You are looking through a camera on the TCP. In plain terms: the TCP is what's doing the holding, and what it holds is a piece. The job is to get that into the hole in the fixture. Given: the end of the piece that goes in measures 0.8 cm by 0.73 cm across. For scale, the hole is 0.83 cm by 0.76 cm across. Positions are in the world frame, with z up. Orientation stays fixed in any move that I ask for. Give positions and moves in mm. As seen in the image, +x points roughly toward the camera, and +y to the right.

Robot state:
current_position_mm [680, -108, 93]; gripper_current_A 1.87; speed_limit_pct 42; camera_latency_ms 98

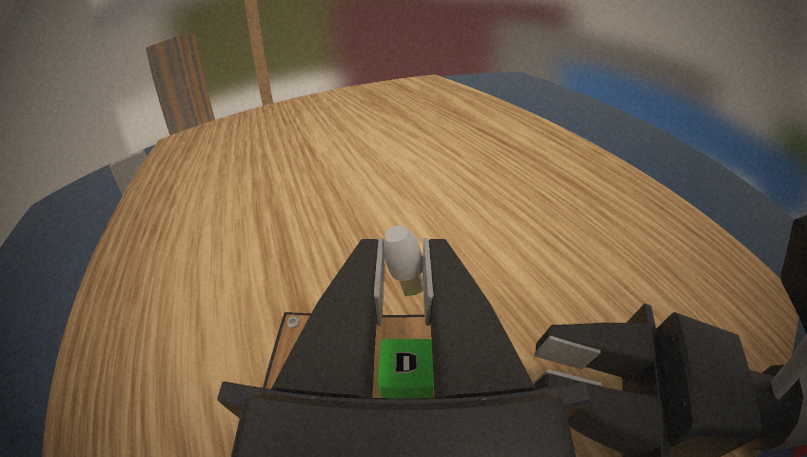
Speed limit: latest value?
42%
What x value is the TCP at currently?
680
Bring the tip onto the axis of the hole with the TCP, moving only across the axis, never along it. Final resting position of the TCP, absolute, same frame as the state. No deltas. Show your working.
Now at [680, -108, 93]
Move by [25, -3, 0]
x: 680 + 25 = 705
y: -108 - 3 = -111
z: 93 + 0 = 93
So: [705, -111, 93]
